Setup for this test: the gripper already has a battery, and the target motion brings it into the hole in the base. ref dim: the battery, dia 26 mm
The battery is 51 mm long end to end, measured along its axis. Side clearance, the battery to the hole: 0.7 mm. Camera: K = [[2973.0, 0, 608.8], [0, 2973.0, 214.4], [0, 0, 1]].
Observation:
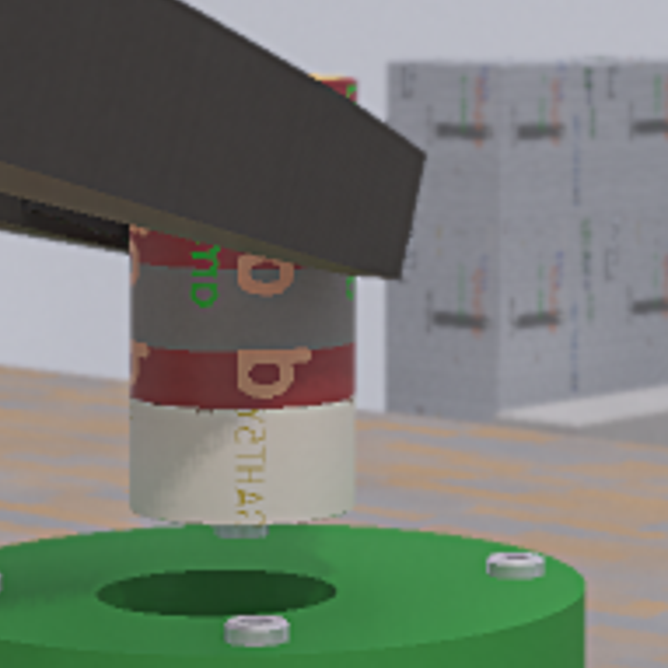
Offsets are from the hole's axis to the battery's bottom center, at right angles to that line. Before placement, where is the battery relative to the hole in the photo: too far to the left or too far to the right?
It's too far to the right.
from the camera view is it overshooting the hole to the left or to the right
to the right
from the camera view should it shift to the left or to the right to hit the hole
to the left
